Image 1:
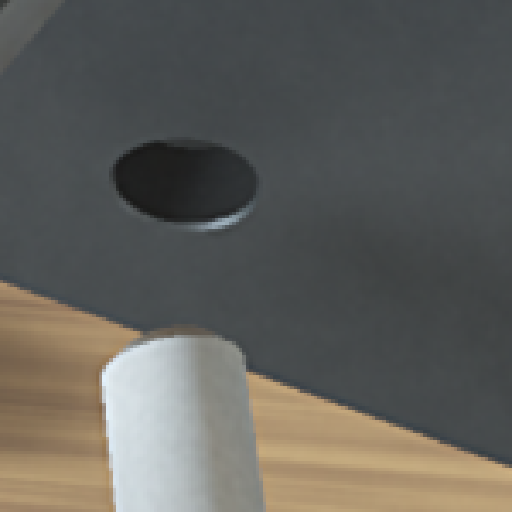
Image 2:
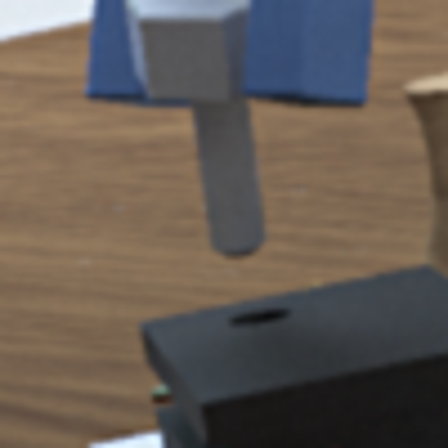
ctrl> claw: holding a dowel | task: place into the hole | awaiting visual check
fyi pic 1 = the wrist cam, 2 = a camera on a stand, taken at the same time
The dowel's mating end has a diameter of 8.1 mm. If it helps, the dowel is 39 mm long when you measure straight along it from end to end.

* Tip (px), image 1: (171, 349)
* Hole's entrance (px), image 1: (185, 185)
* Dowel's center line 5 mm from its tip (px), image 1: (181, 433)
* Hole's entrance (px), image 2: (259, 317)
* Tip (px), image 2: (239, 249)
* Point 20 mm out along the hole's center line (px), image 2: (235, 180)
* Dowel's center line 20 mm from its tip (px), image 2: (221, 117)
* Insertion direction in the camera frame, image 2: [0.15, 0.97, 0.21]
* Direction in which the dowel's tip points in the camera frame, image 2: [0.08, 0.91, 0.41]
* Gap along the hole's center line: 10 mm
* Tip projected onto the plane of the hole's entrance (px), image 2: (251, 319)
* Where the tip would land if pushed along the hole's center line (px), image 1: (184, 199)
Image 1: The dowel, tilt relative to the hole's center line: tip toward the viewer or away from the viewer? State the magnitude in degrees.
5.5° toward
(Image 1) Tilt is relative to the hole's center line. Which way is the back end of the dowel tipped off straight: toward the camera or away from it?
The back end is tipped away from the camera.
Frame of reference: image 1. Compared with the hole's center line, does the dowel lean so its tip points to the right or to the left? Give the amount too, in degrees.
11.6° left
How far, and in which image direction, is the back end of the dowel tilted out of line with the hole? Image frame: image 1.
11.6° to the right
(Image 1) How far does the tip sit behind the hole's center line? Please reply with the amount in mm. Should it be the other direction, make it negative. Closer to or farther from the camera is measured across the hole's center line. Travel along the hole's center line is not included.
1
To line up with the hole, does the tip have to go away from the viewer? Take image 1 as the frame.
No
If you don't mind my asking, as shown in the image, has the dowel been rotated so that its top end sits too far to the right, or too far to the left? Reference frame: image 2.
Its top end sits 2.2° too far to the right.
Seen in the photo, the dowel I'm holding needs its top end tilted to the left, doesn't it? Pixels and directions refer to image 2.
Yes
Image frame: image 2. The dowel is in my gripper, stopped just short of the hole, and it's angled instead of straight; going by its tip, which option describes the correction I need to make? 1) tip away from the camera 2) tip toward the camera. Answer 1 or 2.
2
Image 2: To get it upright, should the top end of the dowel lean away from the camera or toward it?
away
